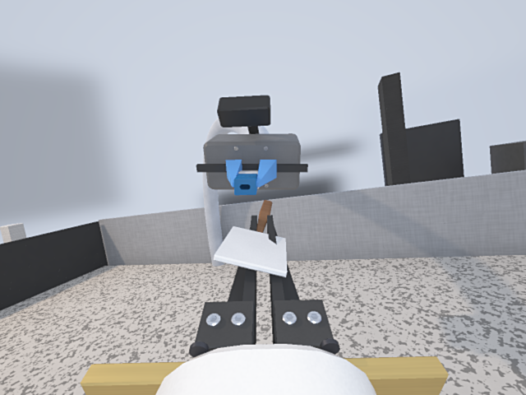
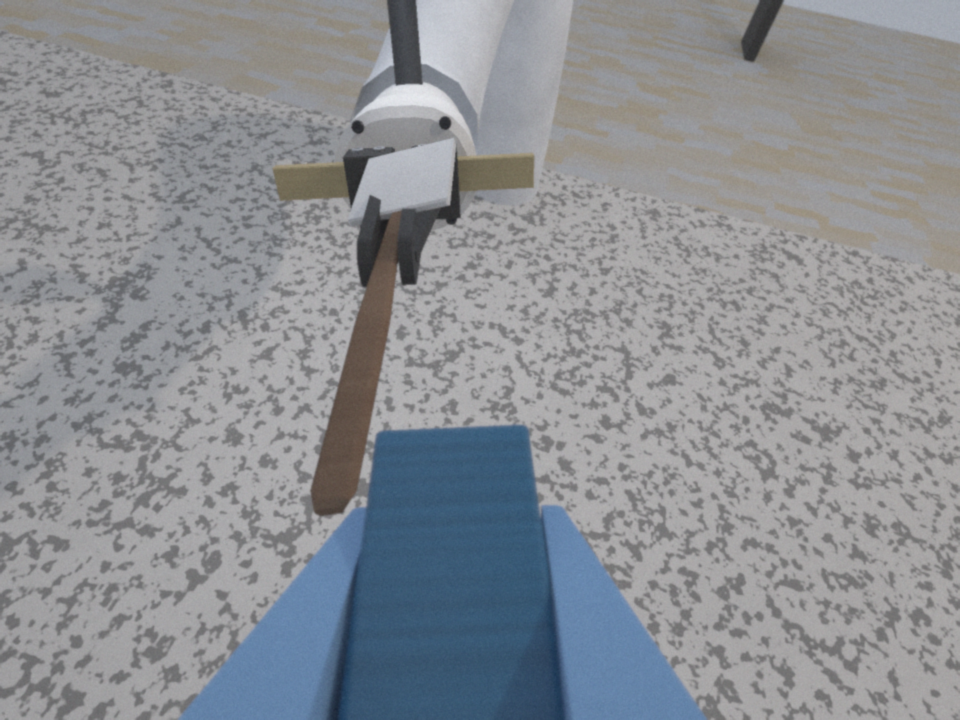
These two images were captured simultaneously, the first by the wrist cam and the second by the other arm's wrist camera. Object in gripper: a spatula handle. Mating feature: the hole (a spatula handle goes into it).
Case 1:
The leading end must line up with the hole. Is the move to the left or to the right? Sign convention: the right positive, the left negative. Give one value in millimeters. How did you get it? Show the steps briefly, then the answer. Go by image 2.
Leading end at [328, 511], hole at [455, 460]
Gap along the axis ≈ 1.1 mm
Pushed straight in, it lands at [327, 518]
Its miss has a component of 120.8 px to the left
Scale that way ≈ 6.62 px/mm
Offset = 120.8 / 6.62 = 18.2 mm
So: 18.2
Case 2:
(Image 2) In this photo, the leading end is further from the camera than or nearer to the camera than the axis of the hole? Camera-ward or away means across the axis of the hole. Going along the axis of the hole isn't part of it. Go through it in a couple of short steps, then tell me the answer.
Leading end at [328, 511], hole at [455, 460]
Gap along the axis ≈ 1.1 mm
Pushed straight in, it lands at [327, 518]
Its miss has a component of 65.3 px further from the camera
Scale that way ≈ 3.67 px/mm
Offset = 65.3 / 3.67 = 17.8 mm
So: Further
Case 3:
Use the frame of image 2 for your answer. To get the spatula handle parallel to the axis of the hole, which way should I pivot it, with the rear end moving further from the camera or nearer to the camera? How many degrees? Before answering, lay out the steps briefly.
Leading end at [328, 511]
50 mm back along its center line: [375, 311]
If it were straight, that would be at [365, 319]
The difference has a component of 9.3 px nearer to the camera
At about 3.39 px/mm, that's 9.3 / 3.39 = 2.7 mm
Its rear end leans asin(2.7 / 50) = 3° that way, so its leading end points further from the camera
So: 3° further
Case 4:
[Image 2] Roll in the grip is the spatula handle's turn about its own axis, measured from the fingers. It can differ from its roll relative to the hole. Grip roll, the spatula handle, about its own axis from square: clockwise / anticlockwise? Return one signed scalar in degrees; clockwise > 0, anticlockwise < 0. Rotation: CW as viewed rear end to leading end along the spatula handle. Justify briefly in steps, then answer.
Across its leading end, its midline runs from [314, 513] to [342, 510]
Square in the fingers, that would run from [313, 511] to [343, 512]
So it's rolled about 13° clockwise
So: 13
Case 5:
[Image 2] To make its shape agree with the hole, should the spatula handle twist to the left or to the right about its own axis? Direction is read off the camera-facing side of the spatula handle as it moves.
Right
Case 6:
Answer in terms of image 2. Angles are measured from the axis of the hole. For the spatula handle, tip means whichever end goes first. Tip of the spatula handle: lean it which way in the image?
Right
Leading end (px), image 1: [268, 201]
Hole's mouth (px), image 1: [245, 186]
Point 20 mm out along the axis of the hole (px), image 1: [242, 191]
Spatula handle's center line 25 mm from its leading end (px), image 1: [266, 207]
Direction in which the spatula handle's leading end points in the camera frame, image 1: [0.08, -0.18, 0.98]
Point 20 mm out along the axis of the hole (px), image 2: [454, 364]
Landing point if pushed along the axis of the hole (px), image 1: [268, 201]
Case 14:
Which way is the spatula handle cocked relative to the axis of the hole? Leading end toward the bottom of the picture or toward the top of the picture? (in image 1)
Down
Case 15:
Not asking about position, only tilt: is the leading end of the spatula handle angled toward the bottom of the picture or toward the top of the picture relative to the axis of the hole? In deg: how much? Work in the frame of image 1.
3° down
